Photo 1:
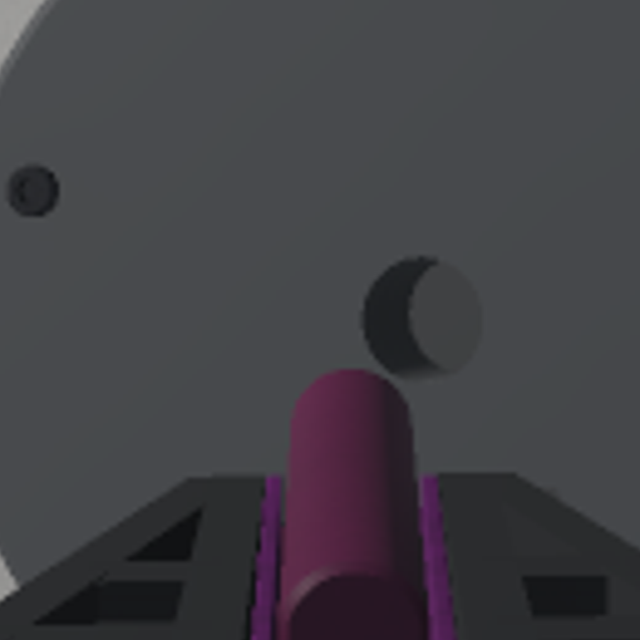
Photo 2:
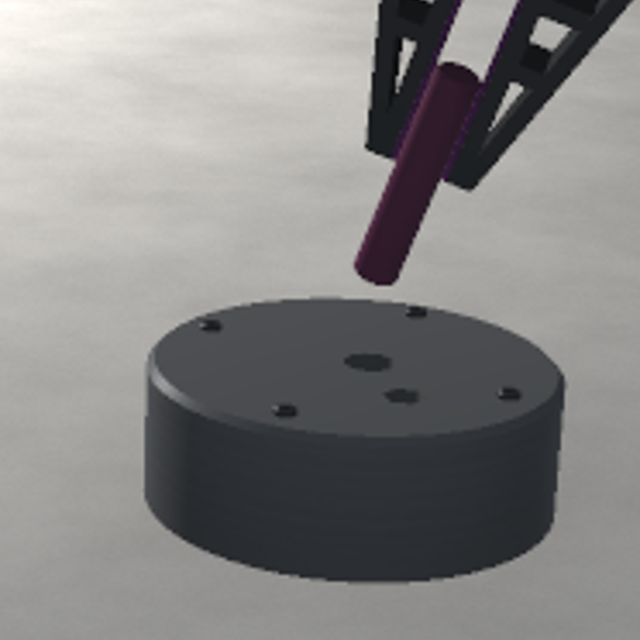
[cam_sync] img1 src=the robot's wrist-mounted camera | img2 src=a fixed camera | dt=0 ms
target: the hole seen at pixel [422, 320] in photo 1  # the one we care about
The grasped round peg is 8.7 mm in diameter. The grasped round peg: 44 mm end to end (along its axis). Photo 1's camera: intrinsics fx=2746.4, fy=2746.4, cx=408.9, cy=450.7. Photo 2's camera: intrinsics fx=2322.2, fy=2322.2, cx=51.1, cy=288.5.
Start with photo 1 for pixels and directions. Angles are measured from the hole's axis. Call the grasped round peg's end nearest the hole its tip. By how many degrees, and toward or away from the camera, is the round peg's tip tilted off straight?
16.3 degrees, away from the camera.
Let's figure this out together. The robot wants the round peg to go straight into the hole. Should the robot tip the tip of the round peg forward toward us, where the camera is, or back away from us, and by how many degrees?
Forward toward us, 16.3 degrees.
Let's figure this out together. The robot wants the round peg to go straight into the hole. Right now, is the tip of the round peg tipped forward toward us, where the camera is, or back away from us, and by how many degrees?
Back away from us, 16.3 degrees.
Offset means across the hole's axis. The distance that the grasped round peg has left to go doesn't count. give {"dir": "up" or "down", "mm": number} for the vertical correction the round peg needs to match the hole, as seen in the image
{"dir": "up", "mm": 6.7}
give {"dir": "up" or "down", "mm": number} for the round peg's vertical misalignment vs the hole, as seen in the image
{"dir": "down", "mm": 6.7}
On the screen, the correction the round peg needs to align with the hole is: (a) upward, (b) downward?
(a) upward
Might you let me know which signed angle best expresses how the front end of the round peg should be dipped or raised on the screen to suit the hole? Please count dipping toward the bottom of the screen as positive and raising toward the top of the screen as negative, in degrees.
+14.4°
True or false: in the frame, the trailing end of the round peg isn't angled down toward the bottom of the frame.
False
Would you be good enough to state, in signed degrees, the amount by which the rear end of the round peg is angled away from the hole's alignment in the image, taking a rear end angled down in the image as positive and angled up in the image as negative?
+14.4°
